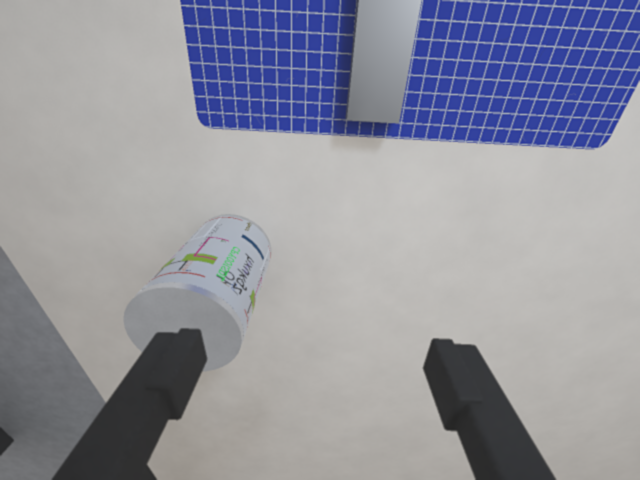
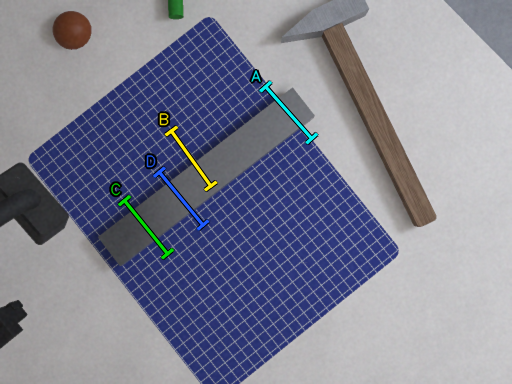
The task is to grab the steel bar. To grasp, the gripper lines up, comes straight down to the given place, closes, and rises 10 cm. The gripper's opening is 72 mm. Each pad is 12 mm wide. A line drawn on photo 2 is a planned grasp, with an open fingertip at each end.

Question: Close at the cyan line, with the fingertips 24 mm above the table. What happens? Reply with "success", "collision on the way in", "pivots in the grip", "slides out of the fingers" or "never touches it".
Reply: never touches it
